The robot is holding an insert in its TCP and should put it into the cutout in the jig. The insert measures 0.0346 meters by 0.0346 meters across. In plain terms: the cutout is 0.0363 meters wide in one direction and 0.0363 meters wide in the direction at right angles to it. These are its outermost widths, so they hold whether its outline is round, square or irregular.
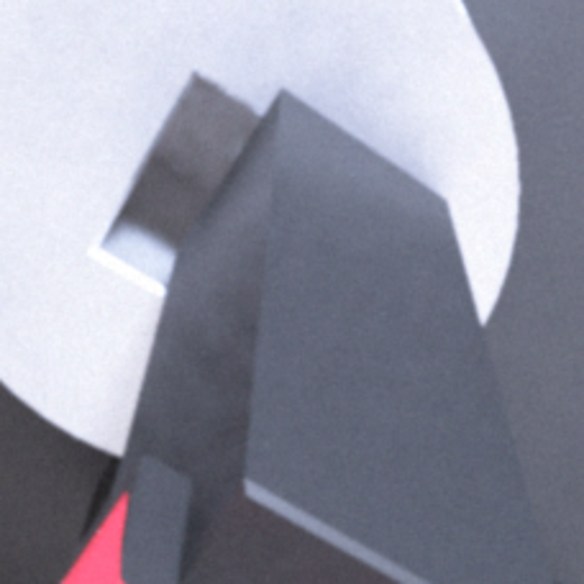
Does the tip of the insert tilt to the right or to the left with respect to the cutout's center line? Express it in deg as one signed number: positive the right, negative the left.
0
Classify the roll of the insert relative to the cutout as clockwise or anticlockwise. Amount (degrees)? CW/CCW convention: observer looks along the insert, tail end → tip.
1° clockwise
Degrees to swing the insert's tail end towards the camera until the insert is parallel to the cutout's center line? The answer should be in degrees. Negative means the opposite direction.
0
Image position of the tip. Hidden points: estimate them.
[310, 225]
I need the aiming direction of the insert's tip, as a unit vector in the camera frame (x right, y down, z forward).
[0.01, -0.53, 0.85]
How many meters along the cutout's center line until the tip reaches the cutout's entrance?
0.0010 m
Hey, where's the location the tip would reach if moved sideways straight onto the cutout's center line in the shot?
[233, 223]
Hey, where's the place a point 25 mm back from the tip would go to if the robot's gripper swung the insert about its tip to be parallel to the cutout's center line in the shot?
[309, 276]
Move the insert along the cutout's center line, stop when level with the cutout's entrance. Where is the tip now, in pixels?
[310, 223]
